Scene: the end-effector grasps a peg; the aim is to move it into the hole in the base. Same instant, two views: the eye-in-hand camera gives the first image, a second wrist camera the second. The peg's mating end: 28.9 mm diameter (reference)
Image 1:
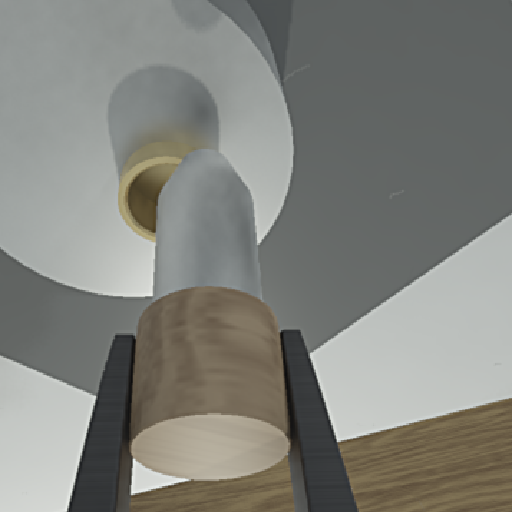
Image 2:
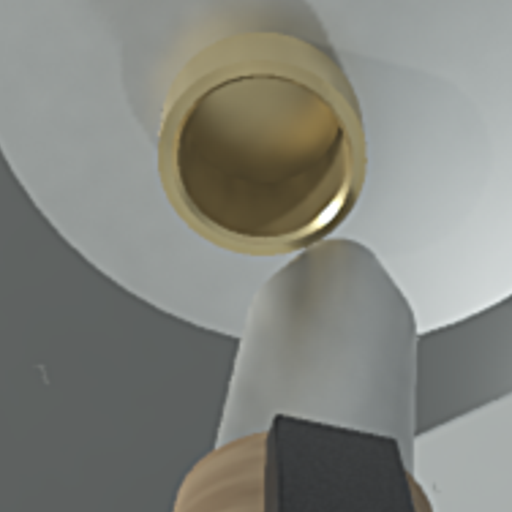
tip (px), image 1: (204, 171)
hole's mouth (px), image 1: (168, 203)
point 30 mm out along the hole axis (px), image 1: (166, 257)
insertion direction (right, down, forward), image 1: [-0.04, -0.74, 0.67]
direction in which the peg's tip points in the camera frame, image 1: [-0.03, -0.82, 0.57]
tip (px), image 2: (338, 280)
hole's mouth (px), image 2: (262, 165)
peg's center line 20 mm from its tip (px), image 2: (329, 344)
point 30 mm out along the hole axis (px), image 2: (263, 263)
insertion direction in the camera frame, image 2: [-0.03, -0.74, 0.68]
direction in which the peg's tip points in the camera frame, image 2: [0.09, -0.70, 0.71]
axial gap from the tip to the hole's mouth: 9 mm
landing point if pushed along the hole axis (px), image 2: (335, 252)
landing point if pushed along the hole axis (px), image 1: (204, 157)

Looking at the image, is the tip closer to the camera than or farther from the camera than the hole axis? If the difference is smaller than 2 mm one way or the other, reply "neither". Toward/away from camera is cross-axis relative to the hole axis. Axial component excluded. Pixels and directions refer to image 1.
closer

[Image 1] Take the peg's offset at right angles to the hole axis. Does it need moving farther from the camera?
Yes.

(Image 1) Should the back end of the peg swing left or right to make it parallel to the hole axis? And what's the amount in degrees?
0 degrees

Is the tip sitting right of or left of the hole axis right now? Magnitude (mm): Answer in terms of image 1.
12 mm right

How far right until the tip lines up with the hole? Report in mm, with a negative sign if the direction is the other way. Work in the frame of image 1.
-12

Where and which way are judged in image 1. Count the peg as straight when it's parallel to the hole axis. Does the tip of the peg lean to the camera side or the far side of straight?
It leans to the camera side, by 7°.

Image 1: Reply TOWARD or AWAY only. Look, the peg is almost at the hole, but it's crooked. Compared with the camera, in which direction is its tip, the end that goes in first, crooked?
TOWARD

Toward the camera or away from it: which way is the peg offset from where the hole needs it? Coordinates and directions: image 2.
Away

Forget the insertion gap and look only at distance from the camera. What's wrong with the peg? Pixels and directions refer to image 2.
Too far from the camera.

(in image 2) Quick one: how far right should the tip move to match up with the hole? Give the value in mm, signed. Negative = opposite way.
-12

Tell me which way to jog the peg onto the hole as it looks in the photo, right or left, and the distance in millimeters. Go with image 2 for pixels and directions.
Left, 12 millimeters
